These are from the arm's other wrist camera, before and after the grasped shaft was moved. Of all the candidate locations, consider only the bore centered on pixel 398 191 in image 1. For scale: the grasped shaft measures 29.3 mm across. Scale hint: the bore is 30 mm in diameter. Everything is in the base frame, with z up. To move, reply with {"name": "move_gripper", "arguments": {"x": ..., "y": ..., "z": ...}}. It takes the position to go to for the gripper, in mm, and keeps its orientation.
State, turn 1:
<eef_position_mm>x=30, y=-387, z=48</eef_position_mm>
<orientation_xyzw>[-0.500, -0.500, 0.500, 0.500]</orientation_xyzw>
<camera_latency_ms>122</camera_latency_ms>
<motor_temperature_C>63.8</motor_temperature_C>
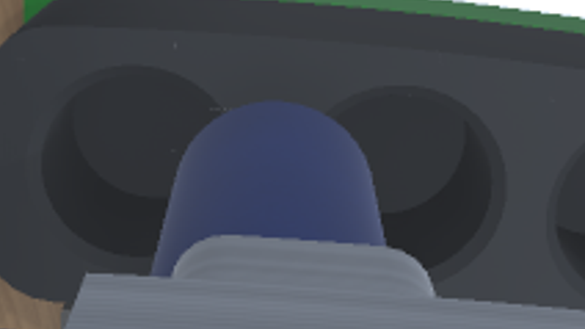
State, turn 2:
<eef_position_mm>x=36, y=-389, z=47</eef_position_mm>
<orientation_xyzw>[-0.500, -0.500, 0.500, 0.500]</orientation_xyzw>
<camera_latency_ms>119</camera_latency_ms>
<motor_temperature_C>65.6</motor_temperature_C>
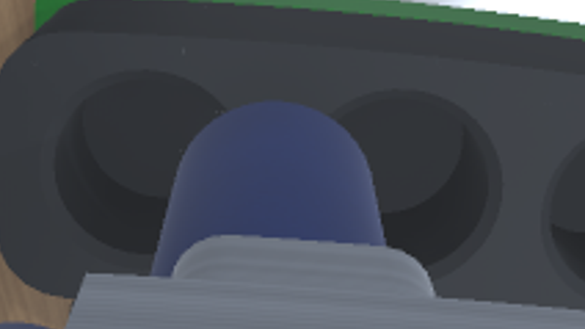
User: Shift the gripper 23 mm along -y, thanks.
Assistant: {"name": "move_gripper", "arguments": {"x": 36, "y": -412, "z": 47}}
